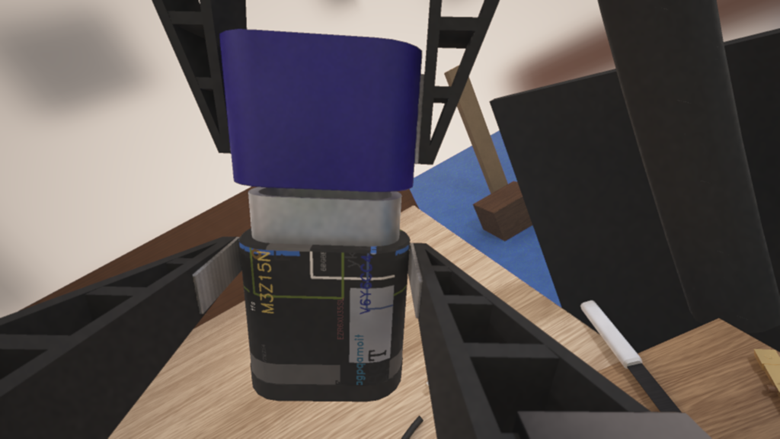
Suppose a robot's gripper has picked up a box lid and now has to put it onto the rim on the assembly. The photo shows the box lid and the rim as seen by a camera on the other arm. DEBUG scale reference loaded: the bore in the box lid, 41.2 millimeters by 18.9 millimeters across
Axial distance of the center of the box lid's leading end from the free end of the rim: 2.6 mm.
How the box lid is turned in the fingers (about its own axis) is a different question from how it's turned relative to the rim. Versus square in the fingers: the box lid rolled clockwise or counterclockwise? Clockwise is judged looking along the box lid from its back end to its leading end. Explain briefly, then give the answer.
Across its leading end, its midline runs from [239, 178] to [412, 185]
Square in the fingers, that would run from [244, 176] to [413, 187]
So it's rolled about 7° counterclockwise
Final answer: Counterclockwise
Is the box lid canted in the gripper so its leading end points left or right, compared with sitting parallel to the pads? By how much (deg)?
0°
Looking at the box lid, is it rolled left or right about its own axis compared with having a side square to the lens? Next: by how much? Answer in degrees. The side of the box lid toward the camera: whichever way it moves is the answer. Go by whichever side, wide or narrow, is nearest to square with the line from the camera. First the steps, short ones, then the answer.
Across its leading end, its midline runs from [239, 178] to [412, 185]
Square to the camera, that would run from [233, 180] to [410, 183]
So it's rolled about 10° left
Final answer: 10° left
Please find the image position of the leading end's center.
[327, 181]
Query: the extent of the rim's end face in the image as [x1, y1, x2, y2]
[248, 184, 401, 200]
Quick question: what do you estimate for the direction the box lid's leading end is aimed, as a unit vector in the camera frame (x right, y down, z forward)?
[-0.05, 0.96, 0.28]
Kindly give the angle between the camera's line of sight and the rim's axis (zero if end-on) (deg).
79
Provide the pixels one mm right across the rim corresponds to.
3.8
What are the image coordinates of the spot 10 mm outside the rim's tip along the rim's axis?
[327, 153]
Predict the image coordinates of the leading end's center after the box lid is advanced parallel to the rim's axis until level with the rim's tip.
[327, 191]
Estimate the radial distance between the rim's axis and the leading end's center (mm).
0.7
